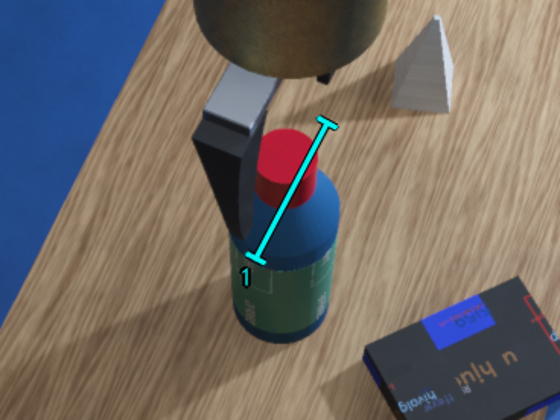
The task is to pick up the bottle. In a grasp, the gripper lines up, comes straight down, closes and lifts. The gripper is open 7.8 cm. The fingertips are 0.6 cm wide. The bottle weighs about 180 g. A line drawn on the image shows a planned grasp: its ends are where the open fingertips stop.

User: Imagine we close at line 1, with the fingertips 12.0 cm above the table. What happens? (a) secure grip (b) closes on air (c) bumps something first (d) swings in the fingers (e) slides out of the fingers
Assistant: a
